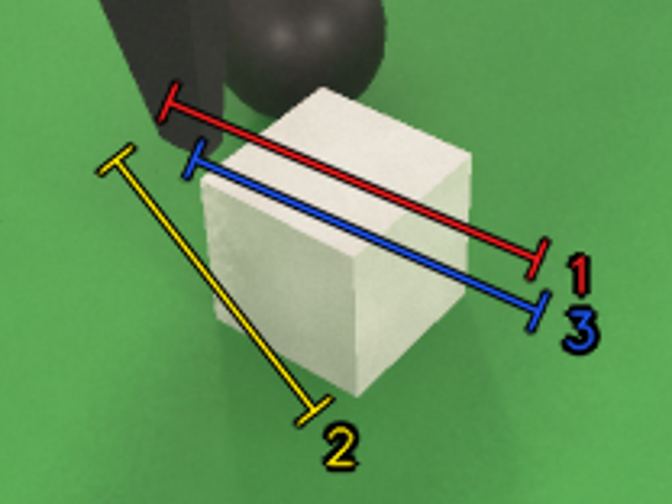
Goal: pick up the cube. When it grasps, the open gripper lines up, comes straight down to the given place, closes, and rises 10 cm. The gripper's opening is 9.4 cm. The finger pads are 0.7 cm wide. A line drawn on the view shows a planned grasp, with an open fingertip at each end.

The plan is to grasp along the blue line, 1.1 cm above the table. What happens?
It's held firmly, and lifts cleanly.
